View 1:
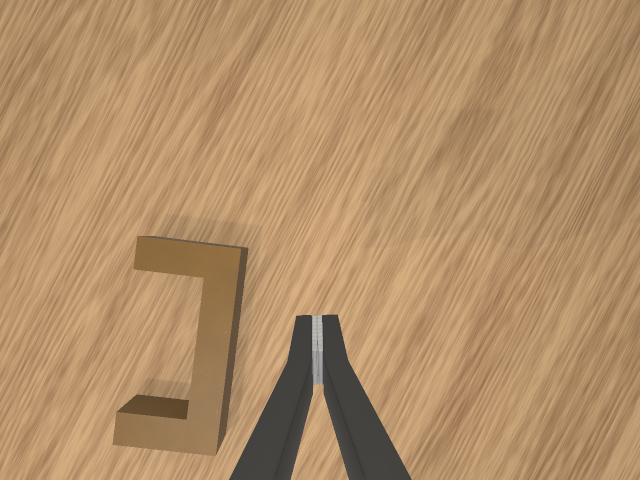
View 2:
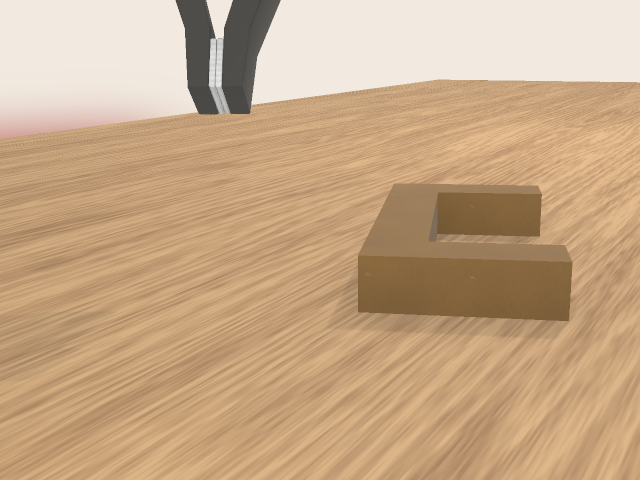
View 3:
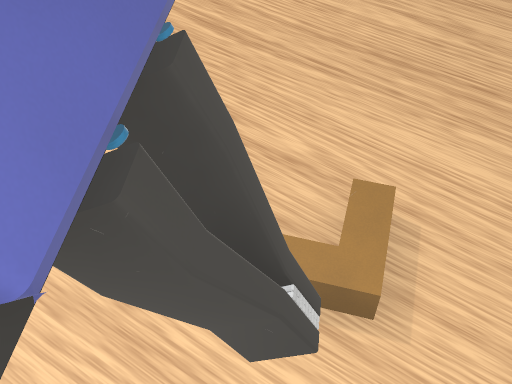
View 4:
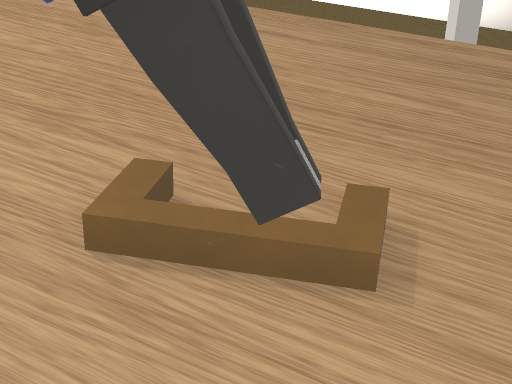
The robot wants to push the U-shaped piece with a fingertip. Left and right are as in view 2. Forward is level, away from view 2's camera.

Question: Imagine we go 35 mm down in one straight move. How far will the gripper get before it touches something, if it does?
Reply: All the way
